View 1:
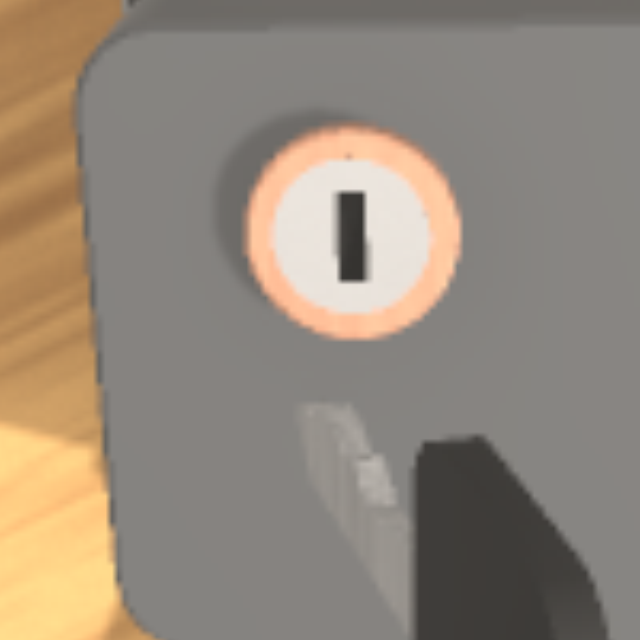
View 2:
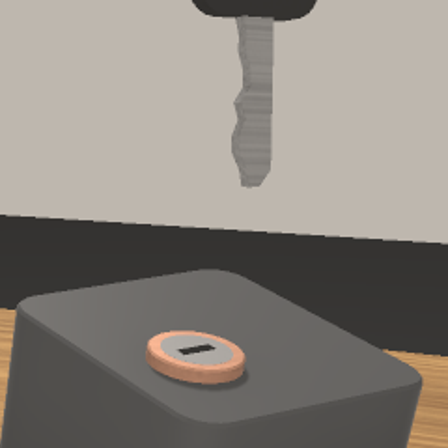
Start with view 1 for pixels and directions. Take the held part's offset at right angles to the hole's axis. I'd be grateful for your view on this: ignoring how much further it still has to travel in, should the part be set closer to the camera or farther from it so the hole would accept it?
closer
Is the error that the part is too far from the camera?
Yes
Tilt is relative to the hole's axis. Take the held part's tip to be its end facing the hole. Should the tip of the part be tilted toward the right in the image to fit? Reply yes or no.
yes
